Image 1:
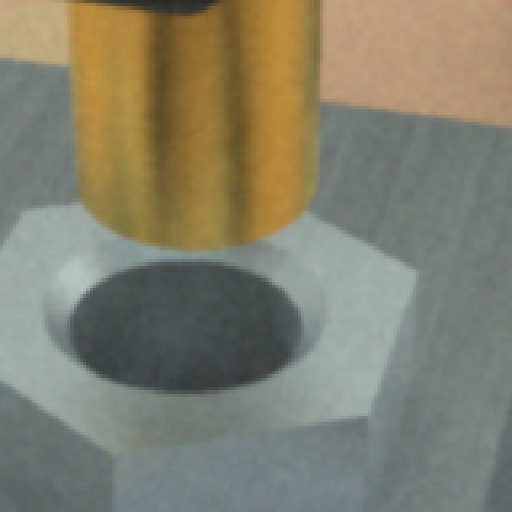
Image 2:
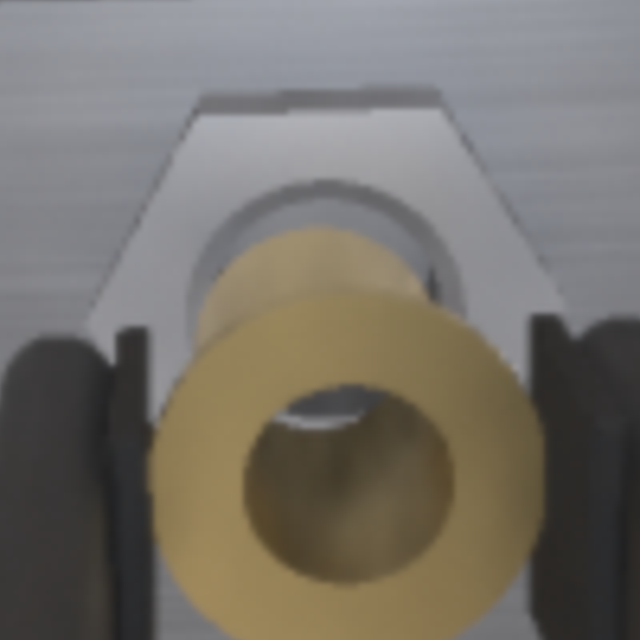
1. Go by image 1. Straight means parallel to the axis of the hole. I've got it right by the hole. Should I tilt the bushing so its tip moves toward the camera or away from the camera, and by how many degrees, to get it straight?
Tip toward the camera, 3°

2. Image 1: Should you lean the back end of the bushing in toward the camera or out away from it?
away

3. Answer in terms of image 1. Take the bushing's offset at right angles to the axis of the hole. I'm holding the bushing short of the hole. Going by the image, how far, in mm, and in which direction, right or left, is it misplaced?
0.7 mm, right

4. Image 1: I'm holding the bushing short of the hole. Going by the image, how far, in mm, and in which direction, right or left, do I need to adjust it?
0.7 mm, left
